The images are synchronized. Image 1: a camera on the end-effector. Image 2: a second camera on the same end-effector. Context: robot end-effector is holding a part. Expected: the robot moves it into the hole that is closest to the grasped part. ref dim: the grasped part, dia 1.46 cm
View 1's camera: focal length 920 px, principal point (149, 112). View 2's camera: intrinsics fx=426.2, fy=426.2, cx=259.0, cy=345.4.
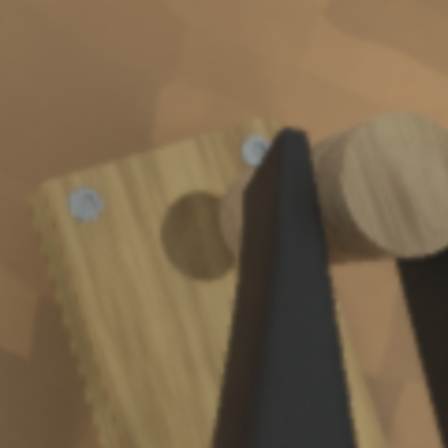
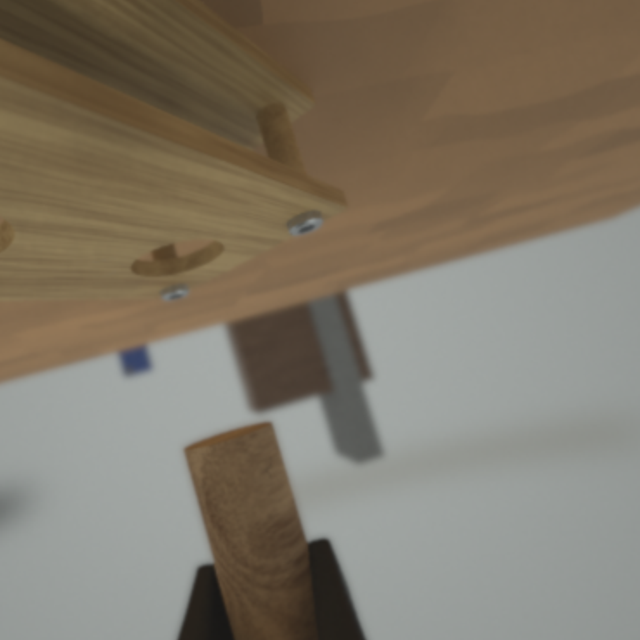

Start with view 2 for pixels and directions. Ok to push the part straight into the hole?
Yes. It's lined up and straight, so guide it straight in.
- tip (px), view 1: (269, 218)
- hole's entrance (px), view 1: (204, 235)
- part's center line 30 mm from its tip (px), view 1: (374, 191)
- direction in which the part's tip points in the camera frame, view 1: [-0.25, 0.21, 0.95]
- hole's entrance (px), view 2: (178, 259)
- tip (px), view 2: (228, 434)
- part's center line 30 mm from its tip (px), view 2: (282, 627)
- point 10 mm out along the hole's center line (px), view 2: (195, 318)
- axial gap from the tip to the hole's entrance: 29.2 mm
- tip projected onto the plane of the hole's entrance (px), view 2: (178, 259)
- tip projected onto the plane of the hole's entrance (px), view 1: (204, 235)
